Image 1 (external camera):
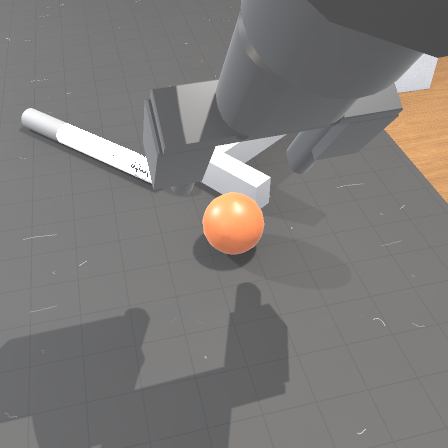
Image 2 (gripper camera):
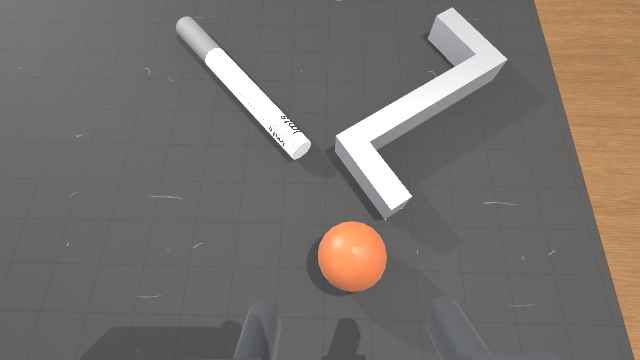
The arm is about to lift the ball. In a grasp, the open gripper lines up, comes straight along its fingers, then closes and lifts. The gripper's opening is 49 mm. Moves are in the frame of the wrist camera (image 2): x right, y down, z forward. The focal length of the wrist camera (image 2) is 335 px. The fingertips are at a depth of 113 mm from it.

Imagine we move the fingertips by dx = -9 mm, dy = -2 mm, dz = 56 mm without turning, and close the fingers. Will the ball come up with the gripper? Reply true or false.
false

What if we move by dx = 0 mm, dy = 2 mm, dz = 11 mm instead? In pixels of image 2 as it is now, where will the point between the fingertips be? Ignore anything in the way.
(350, 312)

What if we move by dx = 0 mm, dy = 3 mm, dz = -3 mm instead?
(354, 332)

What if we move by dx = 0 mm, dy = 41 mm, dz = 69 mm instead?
(340, 342)

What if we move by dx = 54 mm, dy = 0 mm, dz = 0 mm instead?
(512, 318)
